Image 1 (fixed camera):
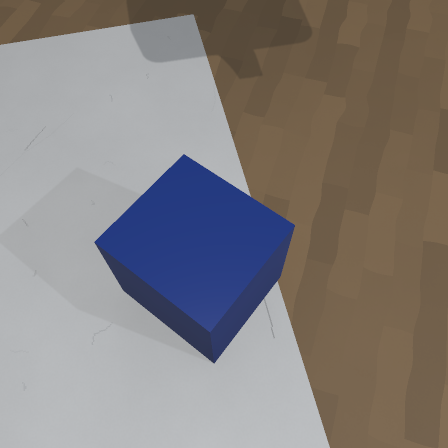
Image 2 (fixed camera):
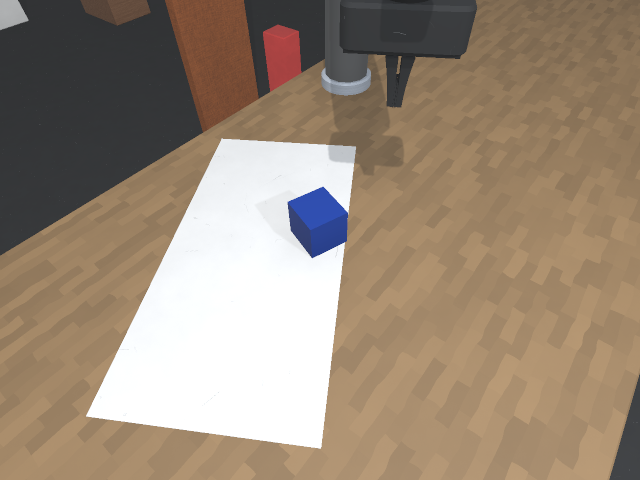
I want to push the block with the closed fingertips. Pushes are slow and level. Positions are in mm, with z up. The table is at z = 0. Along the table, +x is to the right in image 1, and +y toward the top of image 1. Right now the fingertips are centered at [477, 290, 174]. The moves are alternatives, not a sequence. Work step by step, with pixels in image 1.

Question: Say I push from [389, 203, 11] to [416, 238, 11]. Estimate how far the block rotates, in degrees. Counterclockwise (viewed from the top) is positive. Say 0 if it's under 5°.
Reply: Center of mass: [199, 261]
Path: [138, 415] to [212, 323]
Looking along the push, its line passes 17 mm right of the center of mass.
Pushing on the right turns it counterclockwise.
Answer: 28

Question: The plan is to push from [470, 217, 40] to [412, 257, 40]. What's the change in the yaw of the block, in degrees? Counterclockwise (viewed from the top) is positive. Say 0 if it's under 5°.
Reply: Center of mass: [199, 261]
Path: [372, 360] to [199, 248]
Looking along the push, its line passes 1 mm left of the center of mass.
That leaves almost no lever to turn it.
Answer: 0

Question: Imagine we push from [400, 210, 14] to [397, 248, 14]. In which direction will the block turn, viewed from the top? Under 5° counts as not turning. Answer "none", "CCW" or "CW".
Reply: Center of mass: [199, 261]
Path: [166, 394] to [164, 295]
Looking along the push, its line passes 15 mm left of the center of mass.
Pushing on the left turns it clockwise.
Answer: CW

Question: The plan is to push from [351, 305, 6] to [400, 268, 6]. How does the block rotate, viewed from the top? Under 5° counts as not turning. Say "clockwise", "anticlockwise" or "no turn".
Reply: Center of mass: [199, 261]
Path: [82, 190] to [177, 260]
The line of the push goes through the center of mass.
That leaves almost no lever to turn it.
Answer: no turn
